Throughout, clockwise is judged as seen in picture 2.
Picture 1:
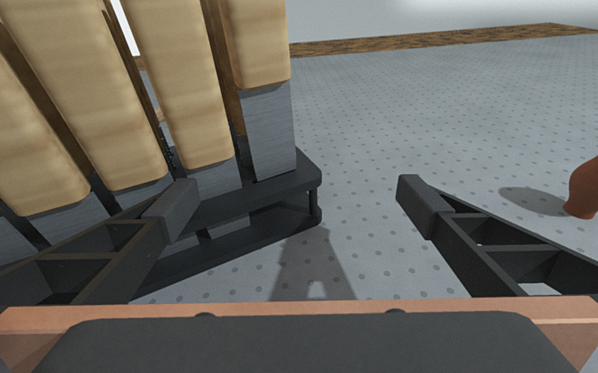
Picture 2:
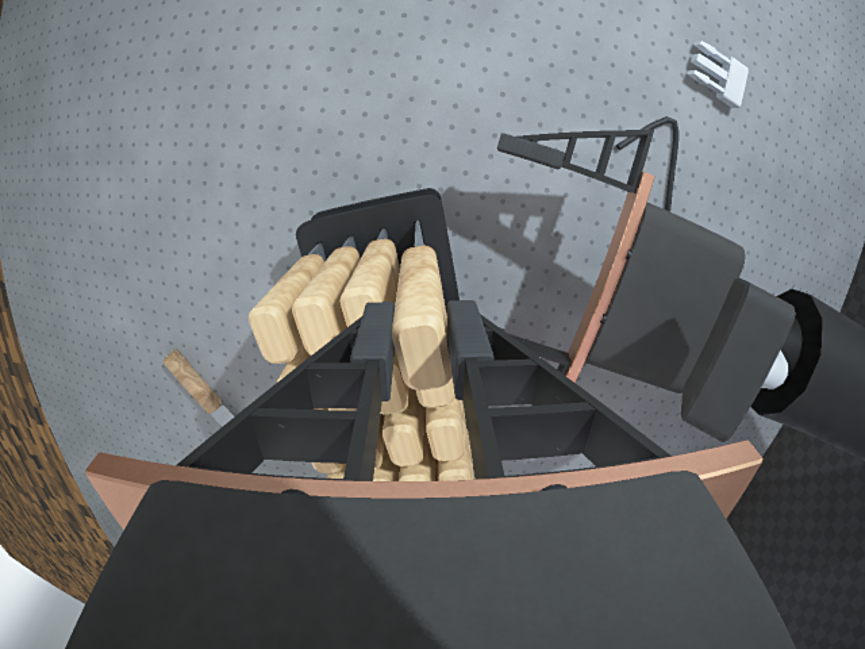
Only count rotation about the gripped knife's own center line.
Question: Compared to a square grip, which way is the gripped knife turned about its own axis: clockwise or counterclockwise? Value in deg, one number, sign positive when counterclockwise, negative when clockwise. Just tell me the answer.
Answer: 10
